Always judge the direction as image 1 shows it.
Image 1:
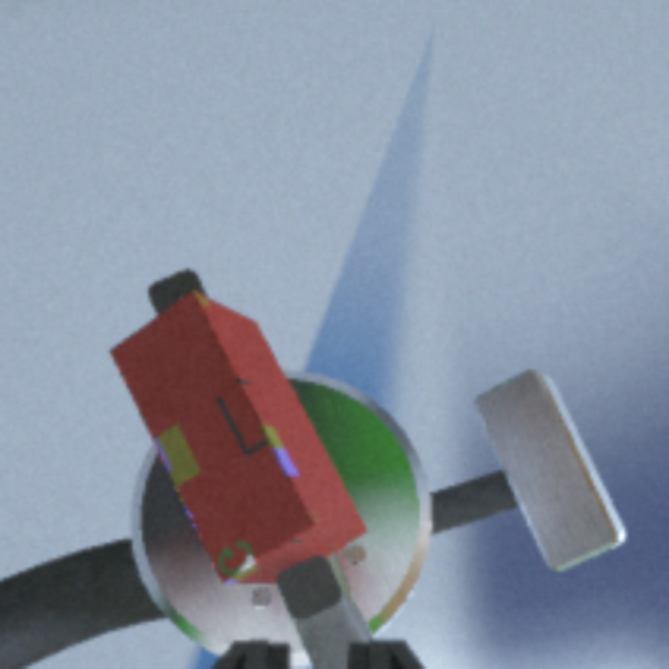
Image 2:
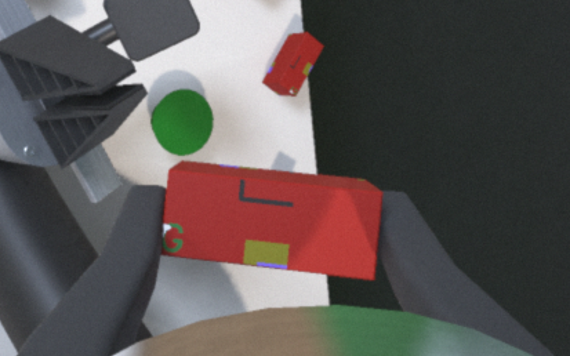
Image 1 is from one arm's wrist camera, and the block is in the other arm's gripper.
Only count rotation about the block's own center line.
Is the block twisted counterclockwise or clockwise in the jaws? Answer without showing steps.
Counterclockwise
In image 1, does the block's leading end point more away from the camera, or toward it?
Toward
